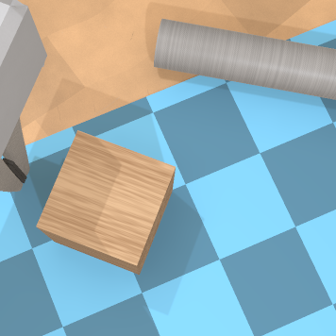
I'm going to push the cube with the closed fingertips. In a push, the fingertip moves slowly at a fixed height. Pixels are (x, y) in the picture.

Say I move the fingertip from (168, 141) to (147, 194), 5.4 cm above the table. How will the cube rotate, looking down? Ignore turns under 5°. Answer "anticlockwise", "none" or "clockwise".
clockwise
